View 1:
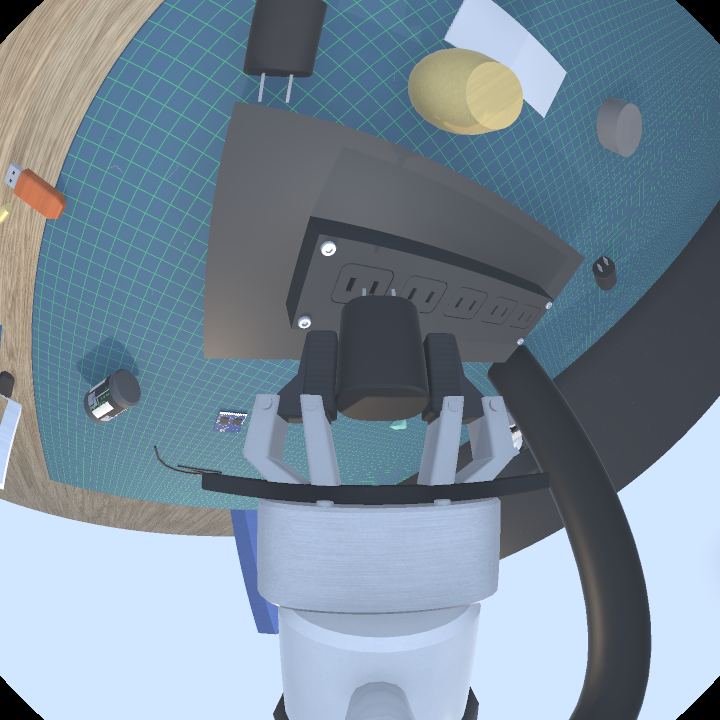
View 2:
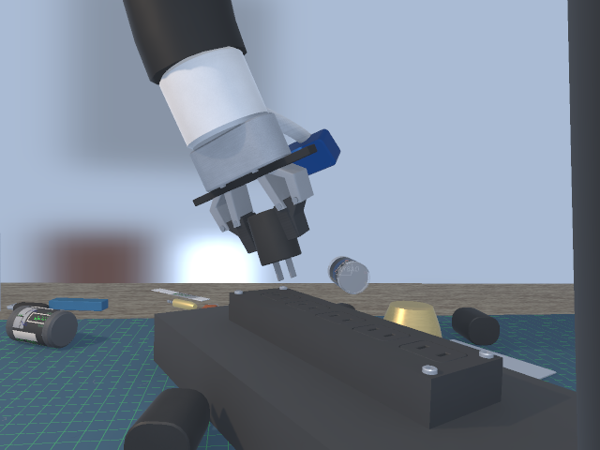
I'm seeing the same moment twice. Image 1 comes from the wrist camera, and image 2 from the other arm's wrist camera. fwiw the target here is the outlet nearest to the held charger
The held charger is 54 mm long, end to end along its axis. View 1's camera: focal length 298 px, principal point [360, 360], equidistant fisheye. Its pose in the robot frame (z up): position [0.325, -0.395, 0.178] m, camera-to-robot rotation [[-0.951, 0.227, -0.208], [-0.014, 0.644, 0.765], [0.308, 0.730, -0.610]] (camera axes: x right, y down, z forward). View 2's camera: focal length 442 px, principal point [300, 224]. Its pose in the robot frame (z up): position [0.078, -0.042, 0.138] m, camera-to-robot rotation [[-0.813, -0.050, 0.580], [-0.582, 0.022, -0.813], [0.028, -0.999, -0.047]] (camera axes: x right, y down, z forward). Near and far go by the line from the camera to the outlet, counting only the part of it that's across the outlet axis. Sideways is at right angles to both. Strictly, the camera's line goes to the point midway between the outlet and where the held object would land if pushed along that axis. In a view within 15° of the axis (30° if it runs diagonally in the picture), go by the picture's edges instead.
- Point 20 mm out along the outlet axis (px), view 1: [377, 311]
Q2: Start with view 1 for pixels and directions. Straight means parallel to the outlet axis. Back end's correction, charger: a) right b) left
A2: a
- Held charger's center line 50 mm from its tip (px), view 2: [268, 217]
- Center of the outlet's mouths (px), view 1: [362, 286]
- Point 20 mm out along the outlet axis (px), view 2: [281, 270]
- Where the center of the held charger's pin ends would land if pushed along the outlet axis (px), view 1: [368, 277]
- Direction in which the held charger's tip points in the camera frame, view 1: [0.01, -0.83, 0.55]
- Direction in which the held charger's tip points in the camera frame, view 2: [0.30, 0.95, -0.05]
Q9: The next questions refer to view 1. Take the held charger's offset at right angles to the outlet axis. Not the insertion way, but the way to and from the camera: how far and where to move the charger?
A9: 3.0 mm farther from the camera
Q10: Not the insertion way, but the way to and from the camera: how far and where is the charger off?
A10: 3.0 mm too close to the camera
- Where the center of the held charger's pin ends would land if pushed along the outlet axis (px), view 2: [287, 295]
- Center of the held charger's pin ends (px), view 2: [287, 278]
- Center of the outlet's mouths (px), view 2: [280, 296]
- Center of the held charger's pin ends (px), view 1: [378, 293]
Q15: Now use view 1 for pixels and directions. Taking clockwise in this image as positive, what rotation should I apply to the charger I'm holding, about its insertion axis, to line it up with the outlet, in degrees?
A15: +22°
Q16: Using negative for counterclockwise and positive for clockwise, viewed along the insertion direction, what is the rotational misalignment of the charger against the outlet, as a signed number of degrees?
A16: -22°
